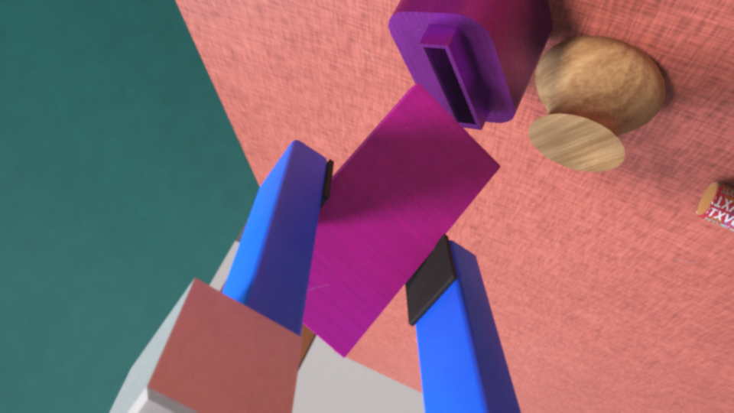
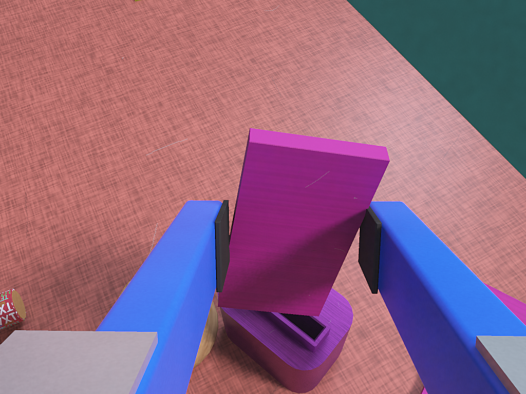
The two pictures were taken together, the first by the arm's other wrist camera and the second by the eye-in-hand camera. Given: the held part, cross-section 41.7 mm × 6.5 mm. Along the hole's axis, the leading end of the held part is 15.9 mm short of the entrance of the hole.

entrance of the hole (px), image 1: (452, 89)
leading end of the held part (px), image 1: (456, 126)
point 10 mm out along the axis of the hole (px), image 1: (441, 111)
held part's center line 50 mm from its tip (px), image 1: (365, 233)
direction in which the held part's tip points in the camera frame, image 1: [0.64, -0.74, 0.19]
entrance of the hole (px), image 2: (280, 303)
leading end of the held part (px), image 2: (268, 305)
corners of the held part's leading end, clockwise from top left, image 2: (218, 293), (317, 303), (318, 316), (217, 307)
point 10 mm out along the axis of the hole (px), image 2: (281, 294)
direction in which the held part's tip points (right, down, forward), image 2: [-0.17, 0.70, 0.70]
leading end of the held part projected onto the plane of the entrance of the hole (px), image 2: (269, 318)
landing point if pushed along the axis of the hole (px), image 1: (473, 91)

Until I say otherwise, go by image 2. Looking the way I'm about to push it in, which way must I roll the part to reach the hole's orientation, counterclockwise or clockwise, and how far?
Clockwise, 39°.

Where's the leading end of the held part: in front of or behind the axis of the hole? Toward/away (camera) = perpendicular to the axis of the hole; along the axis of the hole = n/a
in front

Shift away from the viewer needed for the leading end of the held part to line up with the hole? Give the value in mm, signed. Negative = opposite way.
+7

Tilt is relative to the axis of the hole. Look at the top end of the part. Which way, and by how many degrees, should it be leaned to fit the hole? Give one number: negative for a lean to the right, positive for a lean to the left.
+11°

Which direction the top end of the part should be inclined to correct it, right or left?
It should be inclined to the left.

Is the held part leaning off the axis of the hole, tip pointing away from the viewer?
no

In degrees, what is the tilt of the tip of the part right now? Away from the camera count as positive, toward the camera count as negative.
-12°

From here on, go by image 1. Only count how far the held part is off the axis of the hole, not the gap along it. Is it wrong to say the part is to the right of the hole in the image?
No

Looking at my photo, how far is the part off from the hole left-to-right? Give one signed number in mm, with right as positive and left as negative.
+7 mm

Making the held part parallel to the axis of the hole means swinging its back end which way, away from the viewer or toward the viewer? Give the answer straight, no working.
toward

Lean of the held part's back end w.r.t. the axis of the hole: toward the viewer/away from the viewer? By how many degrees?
away, 8°
